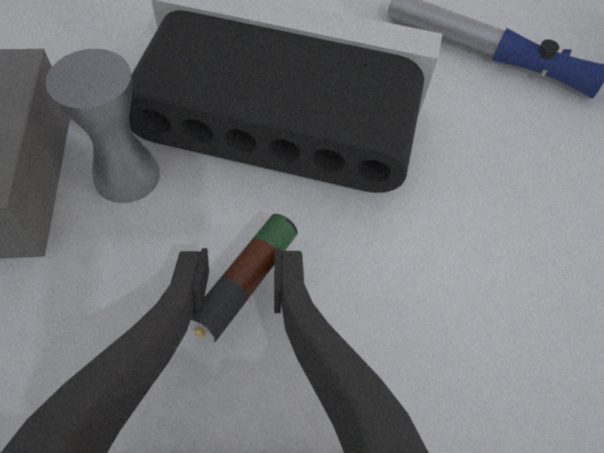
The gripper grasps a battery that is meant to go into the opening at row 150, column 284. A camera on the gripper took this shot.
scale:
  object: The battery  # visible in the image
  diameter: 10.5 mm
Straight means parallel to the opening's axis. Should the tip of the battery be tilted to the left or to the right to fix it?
The tip should be tilted to the left.
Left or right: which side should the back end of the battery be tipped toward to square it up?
Right
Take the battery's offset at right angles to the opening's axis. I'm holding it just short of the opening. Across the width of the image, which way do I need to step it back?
To the left.
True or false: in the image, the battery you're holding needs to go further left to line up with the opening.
True
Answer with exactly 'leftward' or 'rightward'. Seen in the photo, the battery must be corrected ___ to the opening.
leftward
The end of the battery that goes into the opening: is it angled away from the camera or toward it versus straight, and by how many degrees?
Away from the camera, 2°
